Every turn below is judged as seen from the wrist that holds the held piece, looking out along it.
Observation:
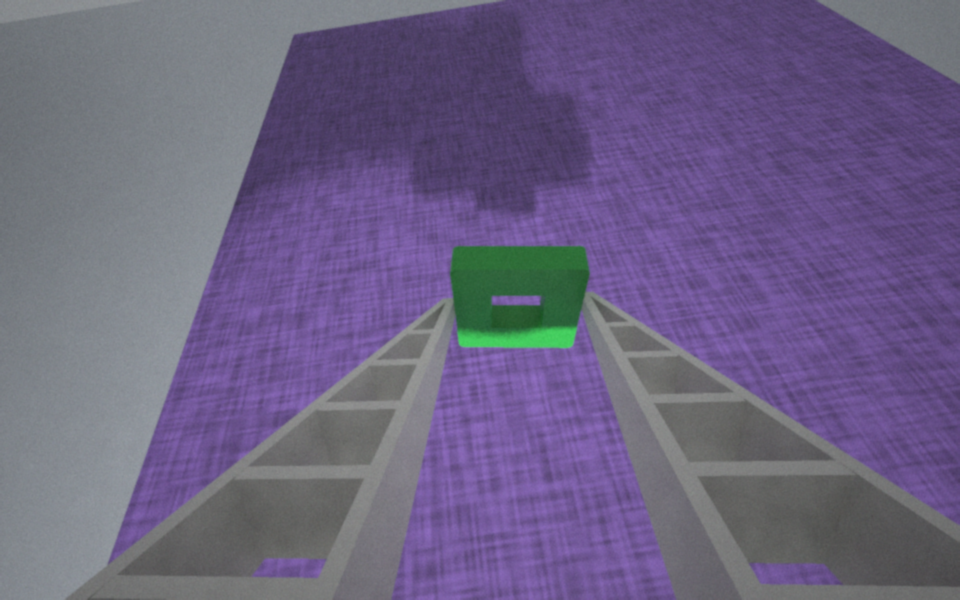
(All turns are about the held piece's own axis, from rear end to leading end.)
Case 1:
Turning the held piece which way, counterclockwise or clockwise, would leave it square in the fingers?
counterclockwise
